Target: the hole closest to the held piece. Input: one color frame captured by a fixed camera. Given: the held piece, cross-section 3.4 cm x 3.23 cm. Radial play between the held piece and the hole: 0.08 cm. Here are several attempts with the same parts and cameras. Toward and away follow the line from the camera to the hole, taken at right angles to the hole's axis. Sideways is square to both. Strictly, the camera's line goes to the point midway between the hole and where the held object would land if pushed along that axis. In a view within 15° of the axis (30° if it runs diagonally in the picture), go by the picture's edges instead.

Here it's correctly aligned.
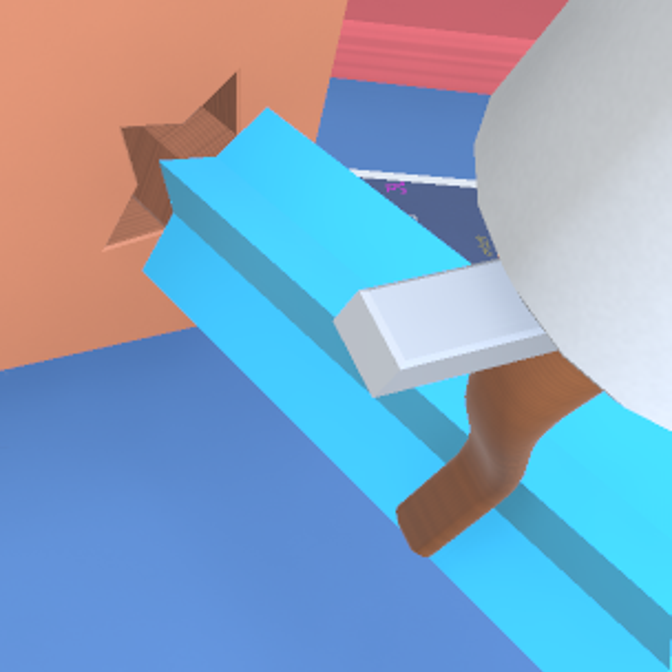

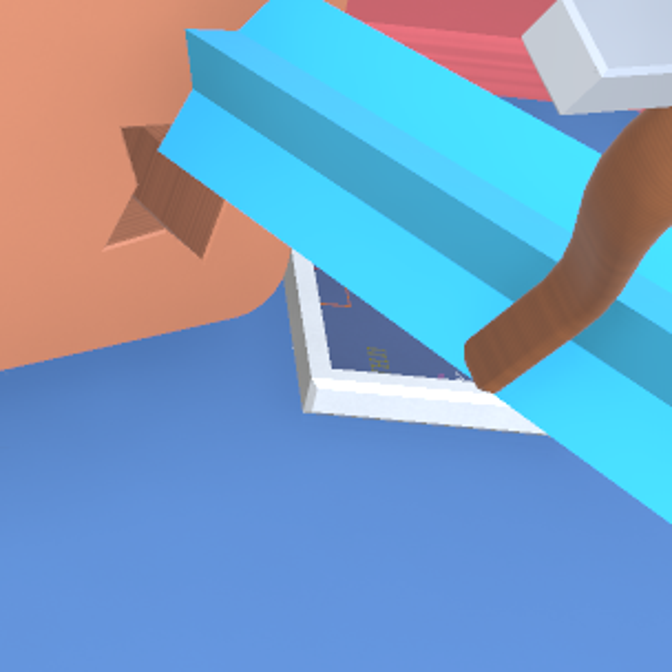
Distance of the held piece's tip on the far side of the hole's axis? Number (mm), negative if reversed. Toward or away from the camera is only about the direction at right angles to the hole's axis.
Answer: -7
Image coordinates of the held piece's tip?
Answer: (238, 83)

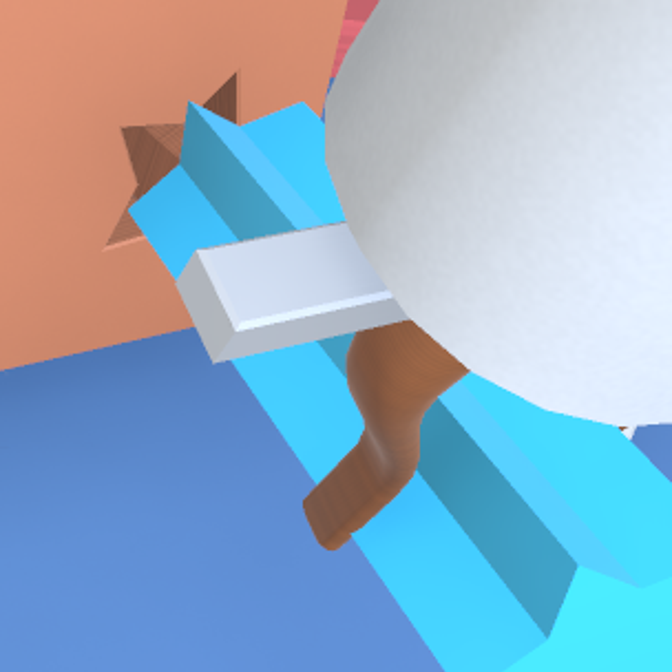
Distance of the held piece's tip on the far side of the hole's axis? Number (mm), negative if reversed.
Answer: -3
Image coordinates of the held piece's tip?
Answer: (225, 180)
